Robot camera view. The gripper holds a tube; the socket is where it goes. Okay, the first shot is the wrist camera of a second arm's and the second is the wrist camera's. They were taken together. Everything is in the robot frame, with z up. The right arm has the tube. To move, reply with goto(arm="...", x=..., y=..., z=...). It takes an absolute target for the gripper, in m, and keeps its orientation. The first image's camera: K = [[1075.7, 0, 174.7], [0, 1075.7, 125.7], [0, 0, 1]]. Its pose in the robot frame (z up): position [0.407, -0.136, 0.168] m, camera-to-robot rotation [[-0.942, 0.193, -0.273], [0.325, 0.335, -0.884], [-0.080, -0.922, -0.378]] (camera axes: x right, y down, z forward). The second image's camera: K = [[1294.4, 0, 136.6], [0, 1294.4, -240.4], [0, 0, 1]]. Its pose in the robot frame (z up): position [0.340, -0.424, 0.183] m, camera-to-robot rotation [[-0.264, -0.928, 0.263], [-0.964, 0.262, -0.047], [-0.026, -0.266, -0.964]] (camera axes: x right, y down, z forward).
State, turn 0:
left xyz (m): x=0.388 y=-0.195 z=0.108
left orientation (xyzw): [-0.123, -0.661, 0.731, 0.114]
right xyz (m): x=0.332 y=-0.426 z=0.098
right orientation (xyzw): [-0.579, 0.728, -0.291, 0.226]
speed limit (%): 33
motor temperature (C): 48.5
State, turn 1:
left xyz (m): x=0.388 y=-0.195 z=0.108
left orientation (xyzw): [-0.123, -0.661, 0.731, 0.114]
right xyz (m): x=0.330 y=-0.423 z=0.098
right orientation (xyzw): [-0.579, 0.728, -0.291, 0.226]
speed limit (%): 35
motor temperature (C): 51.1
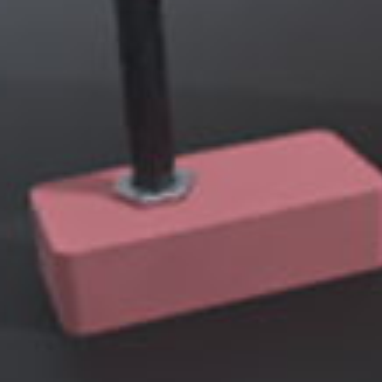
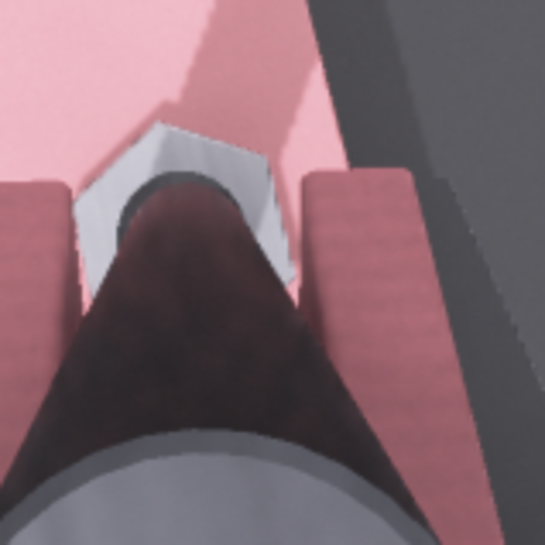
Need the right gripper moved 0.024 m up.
goto(arm="right", x=0.330, y=-0.423, z=0.122)

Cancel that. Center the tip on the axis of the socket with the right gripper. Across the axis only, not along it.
goto(arm="right", x=0.330, y=-0.422, z=0.098)
